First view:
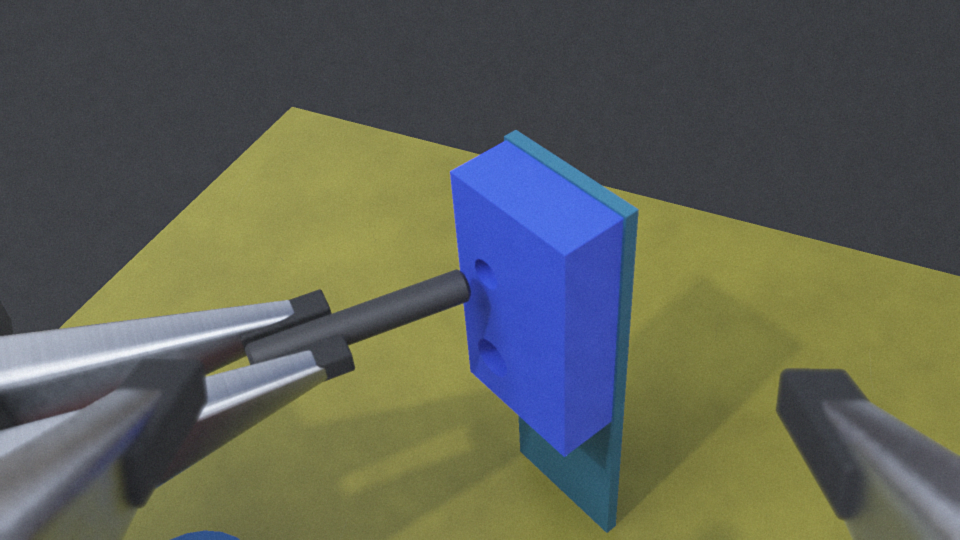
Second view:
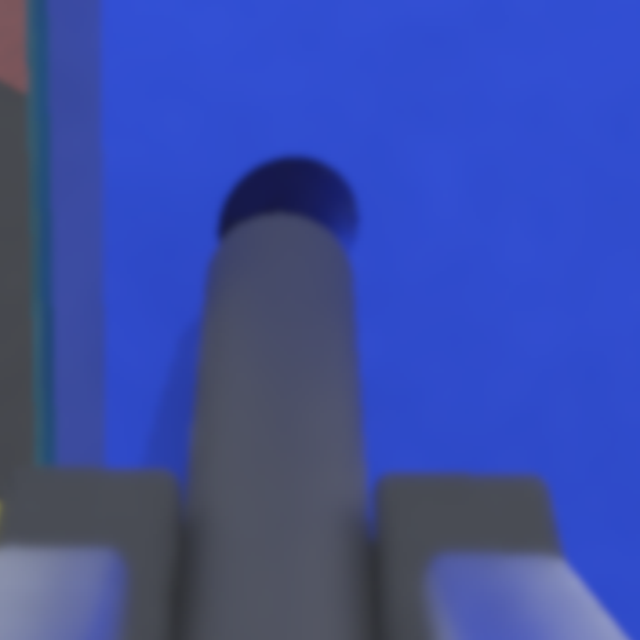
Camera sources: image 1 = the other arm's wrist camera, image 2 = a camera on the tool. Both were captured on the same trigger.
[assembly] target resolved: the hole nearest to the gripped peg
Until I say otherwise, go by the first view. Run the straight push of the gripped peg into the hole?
Not yet. Tilt the gripped peg's tail end 11.5 degrees down in the image and 10.0 degrees towards the camera, pivoting on its tip. Move the gripped peg 0.7 mm down in the image and 2.8 mm towards the camera. Then guide it straight in.
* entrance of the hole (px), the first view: [486, 274]
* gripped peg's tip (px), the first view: [465, 284]
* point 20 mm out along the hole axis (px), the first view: [434, 306]
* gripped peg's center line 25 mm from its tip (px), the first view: [389, 311]
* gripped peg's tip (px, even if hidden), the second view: [279, 279]
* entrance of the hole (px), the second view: [288, 225]
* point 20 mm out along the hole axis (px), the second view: [367, 324]
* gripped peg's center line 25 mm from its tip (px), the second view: [277, 424]
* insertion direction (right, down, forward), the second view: [-0.25, -0.32, 0.91]
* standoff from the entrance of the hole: 6.3 mm
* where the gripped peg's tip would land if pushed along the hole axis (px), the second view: [257, 249]
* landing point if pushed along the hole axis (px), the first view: [481, 274]
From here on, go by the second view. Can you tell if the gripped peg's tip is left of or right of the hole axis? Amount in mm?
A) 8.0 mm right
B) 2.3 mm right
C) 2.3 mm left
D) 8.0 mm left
C
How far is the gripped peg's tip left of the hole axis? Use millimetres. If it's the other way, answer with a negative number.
2.3
